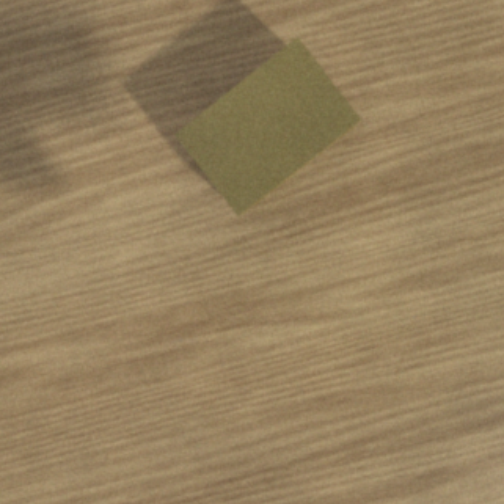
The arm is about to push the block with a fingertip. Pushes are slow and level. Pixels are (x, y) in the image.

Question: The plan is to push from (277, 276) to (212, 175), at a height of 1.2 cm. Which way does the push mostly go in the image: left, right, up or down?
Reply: up

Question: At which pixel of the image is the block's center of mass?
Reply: (268, 131)

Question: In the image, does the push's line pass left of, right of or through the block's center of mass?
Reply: Left of it

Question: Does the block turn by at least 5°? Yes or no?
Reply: Yes
